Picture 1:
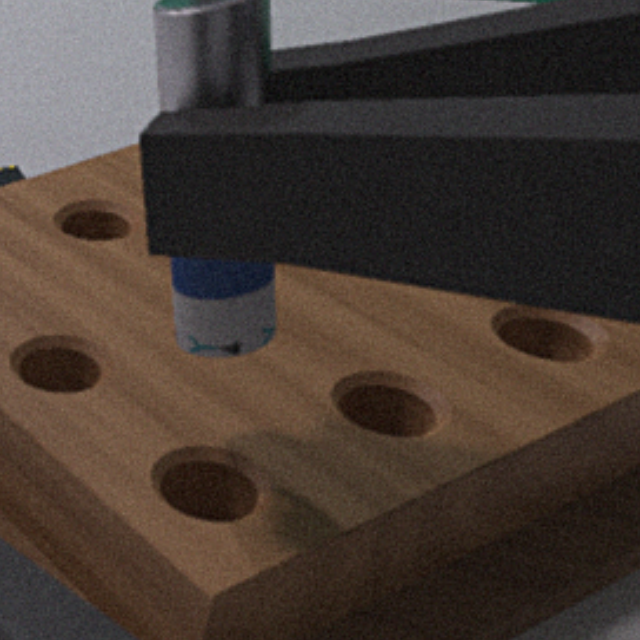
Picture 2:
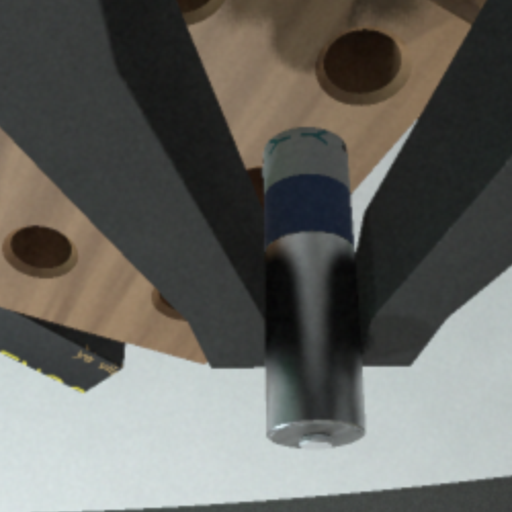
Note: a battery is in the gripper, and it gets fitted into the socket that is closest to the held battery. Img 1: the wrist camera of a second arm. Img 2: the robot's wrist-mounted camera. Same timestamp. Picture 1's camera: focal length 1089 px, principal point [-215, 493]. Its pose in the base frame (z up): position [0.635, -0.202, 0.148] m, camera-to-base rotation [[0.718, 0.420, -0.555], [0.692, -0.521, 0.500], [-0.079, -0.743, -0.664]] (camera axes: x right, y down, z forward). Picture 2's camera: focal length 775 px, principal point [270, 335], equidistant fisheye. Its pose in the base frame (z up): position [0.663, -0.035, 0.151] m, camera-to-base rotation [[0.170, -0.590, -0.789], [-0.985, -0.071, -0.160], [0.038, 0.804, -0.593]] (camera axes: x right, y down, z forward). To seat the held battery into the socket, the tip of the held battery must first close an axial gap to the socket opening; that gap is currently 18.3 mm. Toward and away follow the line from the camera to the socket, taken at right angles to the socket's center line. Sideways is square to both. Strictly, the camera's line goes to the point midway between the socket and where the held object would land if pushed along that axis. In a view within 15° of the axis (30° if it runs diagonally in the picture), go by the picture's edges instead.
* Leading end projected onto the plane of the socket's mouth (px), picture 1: [204, 430]
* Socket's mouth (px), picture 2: [364, 67]
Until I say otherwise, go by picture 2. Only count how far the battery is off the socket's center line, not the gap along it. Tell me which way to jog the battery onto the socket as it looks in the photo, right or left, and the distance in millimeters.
Right, 12.8 millimeters
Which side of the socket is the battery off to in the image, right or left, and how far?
Left, 12.8 mm
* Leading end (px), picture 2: [305, 151]
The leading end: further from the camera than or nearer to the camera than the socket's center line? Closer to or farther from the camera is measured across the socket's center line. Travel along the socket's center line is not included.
Further
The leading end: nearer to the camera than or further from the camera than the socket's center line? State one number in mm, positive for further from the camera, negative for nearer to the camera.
2.6
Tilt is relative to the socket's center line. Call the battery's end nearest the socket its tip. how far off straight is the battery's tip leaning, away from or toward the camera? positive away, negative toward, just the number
-12.7°
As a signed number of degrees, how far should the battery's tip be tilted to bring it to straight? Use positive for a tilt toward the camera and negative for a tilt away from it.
-12.7°
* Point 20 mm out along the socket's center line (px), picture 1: [235, 378]
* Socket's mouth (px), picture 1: [210, 482]
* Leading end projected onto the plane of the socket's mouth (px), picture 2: [298, 89]
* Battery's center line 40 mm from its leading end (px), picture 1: [213, 71]
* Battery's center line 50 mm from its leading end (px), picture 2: [316, 437]
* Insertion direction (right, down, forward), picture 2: [-0.04, -0.80, 0.59]
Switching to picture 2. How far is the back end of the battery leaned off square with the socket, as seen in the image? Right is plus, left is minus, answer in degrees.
-3.9°
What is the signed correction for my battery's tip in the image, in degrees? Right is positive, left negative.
-3.9°
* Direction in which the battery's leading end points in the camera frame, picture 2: [-0.01, -0.92, 0.39]
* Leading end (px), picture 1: [225, 336]
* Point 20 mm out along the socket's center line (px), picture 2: [379, 133]
